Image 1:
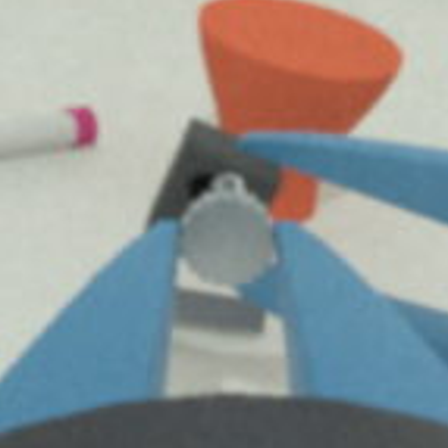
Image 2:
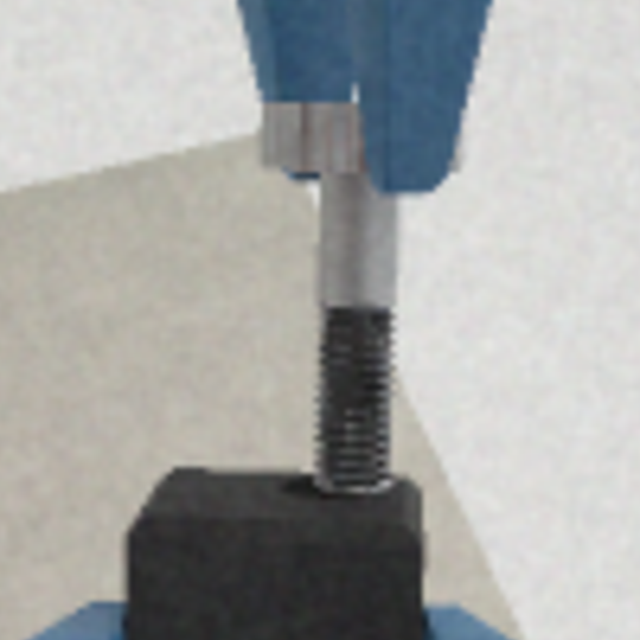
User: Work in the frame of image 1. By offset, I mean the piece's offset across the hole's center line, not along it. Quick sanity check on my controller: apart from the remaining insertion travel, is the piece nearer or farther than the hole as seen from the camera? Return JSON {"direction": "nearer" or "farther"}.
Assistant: {"direction": "nearer"}
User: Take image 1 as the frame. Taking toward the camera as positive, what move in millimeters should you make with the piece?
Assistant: -1.1 mm
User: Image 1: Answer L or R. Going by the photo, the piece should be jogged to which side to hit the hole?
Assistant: L
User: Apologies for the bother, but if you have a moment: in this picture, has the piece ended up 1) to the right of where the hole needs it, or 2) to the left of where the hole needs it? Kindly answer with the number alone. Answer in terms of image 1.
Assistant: 1
